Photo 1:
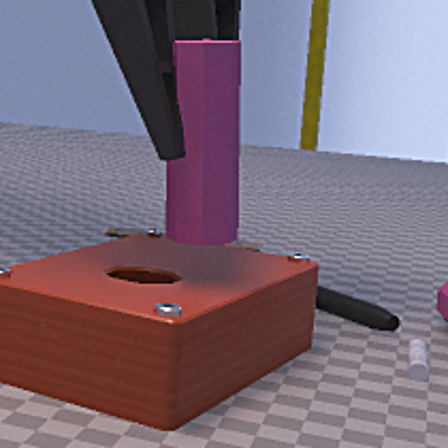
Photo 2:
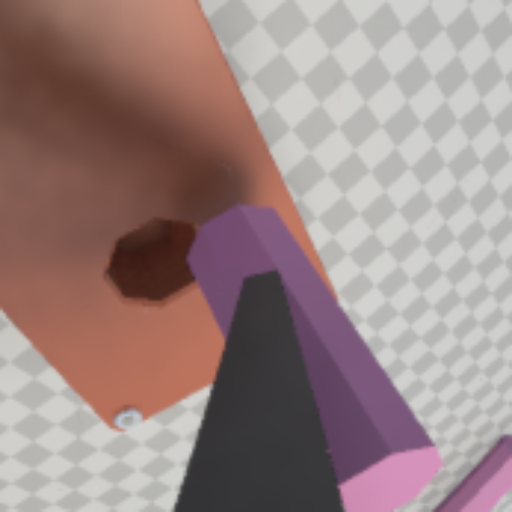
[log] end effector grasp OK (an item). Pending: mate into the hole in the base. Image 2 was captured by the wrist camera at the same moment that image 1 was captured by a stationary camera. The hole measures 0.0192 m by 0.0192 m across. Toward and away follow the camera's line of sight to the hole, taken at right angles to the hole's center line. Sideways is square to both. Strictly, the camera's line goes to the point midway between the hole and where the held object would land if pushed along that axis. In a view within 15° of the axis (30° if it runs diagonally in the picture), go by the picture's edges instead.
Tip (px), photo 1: (201, 237)
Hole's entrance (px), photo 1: (142, 274)
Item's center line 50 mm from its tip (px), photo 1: (203, 57)
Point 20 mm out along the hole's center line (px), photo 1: (147, 204)
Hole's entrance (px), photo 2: (158, 264)
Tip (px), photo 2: (238, 246)
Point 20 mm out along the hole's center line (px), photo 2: (190, 329)
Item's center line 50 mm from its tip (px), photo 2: (367, 467)
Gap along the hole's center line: 12 mm
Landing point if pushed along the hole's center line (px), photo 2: (214, 210)
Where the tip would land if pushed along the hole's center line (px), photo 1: (198, 281)
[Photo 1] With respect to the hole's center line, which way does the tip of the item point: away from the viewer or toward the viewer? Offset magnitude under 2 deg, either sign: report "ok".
Away
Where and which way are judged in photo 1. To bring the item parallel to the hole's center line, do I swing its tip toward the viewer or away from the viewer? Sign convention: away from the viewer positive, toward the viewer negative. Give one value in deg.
-3
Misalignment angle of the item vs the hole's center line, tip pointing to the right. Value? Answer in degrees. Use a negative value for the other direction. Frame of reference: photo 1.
4
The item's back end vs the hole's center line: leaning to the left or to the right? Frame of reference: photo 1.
Left
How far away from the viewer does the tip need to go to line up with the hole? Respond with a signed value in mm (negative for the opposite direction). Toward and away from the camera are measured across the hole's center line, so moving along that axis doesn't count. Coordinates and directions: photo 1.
2
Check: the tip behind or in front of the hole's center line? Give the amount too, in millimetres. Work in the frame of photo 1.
In front, 2 mm
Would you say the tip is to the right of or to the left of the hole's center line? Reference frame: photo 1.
Right
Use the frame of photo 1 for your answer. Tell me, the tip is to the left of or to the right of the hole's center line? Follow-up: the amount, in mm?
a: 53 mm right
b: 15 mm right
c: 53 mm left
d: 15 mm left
b
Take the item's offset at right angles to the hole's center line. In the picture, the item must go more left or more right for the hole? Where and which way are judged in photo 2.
More left
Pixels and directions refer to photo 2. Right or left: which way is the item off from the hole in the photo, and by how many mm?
Right, 15 mm
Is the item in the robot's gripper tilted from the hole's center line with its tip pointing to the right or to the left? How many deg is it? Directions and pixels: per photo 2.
Right, 2 deg
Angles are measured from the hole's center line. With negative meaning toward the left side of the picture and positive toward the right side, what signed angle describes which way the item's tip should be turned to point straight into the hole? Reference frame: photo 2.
-2°
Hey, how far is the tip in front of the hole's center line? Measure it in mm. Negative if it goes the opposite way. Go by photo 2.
5
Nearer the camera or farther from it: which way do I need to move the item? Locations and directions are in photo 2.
Farther from it.
